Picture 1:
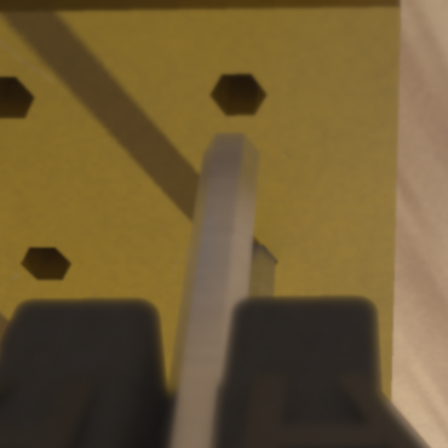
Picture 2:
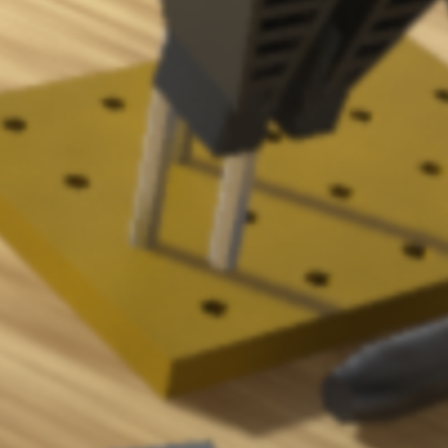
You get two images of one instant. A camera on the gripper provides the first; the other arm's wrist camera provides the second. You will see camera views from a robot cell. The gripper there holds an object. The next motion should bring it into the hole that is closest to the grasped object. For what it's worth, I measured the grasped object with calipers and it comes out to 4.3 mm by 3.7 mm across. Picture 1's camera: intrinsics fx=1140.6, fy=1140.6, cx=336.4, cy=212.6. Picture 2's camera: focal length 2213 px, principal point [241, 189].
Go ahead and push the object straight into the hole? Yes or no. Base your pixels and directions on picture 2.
Yes. It's lined up and straight, so slide it straight in.

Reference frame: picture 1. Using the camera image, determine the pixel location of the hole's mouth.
[238, 95]

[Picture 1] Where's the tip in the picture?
[231, 151]

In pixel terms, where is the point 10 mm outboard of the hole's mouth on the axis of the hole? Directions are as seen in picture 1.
[229, 170]

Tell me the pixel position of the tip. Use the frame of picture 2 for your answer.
[222, 263]

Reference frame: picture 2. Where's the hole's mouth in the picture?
[214, 308]

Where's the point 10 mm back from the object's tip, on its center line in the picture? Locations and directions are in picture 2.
[233, 203]

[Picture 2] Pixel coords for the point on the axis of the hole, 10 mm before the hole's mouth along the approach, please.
[225, 249]

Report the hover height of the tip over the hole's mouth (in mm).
7.5

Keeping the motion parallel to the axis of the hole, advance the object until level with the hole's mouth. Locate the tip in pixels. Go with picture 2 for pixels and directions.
[214, 307]

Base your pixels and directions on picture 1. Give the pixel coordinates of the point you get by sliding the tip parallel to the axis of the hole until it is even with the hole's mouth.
[238, 95]
